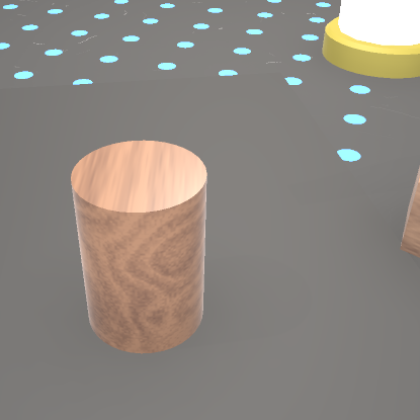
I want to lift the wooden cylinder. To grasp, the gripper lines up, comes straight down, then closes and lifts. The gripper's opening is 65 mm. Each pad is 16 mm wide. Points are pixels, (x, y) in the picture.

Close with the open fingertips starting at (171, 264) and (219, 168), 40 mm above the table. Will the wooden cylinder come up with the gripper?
No
